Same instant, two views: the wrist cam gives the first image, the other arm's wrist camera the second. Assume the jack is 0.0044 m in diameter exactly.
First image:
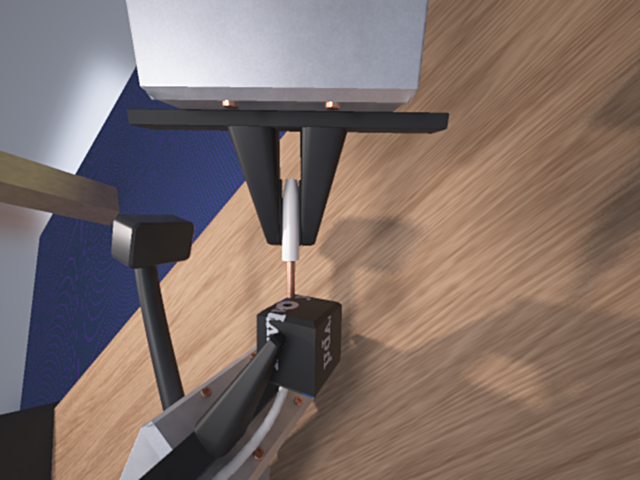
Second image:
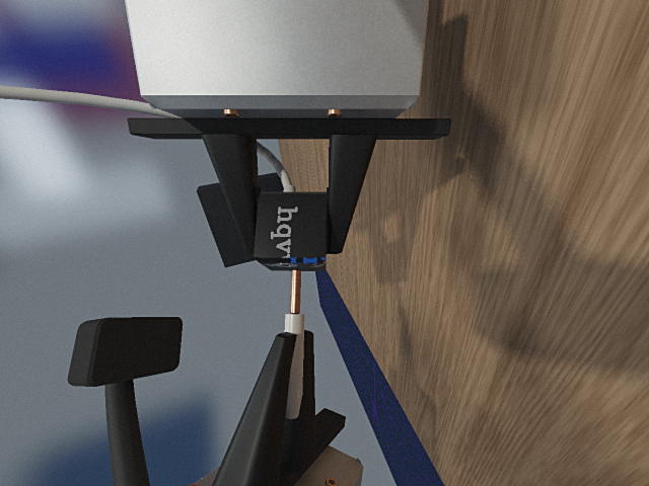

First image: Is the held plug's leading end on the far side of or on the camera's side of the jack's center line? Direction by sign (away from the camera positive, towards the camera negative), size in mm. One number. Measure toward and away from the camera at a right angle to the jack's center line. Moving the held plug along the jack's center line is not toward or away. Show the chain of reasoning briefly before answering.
The first image: leading end at (290, 297), jack at (287, 305)
The second image: leading end at (296, 269), jack at (286, 265)
Let g be the gap along the axis, d the offset away from the first image's camera, and s the offset to the right in the first image
s ≈ 1.4 mm
In the first image it looks 3.4 mm out along the axis: 0.94 g + 0.35 d = 3.4
In the second image it looks 4.4 mm across the axis (right is positive): 0.75 d + 0.66 s = 4.4
Solving: g = 1.9 mm, d = 4.6 mm
Final answer: 4.6
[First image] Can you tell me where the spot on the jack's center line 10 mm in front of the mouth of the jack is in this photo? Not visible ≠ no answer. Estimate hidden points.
(287, 283)
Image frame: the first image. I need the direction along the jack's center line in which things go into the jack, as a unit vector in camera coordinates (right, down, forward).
[-0.02, 0.99, 0.11]
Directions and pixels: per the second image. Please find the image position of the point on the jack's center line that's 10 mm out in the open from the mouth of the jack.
(285, 289)
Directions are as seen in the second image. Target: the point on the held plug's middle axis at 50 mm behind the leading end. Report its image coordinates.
(291, 403)
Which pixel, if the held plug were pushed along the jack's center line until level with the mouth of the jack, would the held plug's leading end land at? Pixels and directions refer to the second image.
(296, 264)
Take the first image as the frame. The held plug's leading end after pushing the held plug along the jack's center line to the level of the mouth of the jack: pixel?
(290, 301)
